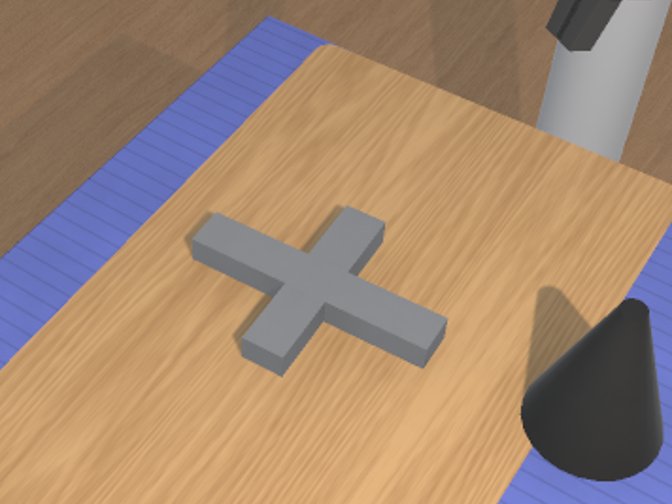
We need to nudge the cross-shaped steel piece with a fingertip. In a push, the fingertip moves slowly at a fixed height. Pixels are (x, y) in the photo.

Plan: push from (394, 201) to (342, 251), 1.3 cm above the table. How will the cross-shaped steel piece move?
It slides along with almost no turn.
